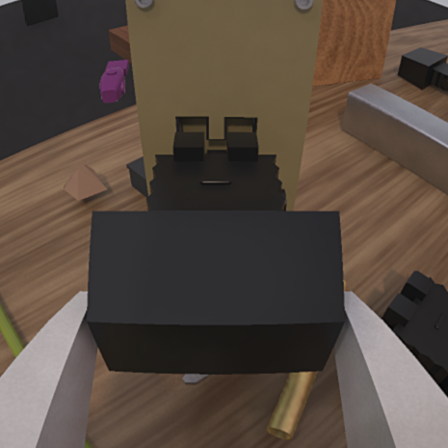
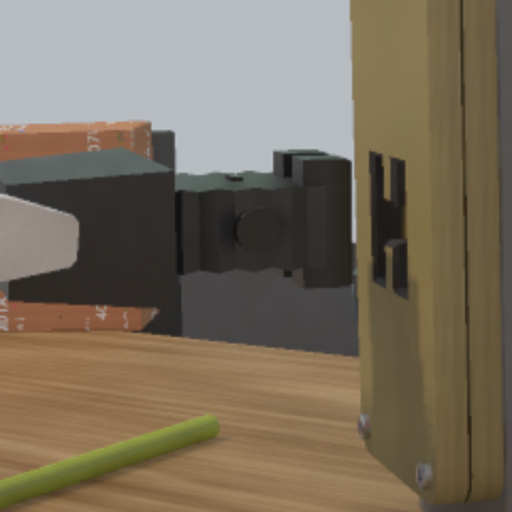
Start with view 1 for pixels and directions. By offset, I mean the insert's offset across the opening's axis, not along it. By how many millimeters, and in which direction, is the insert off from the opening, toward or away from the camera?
2.0 mm toward the camera
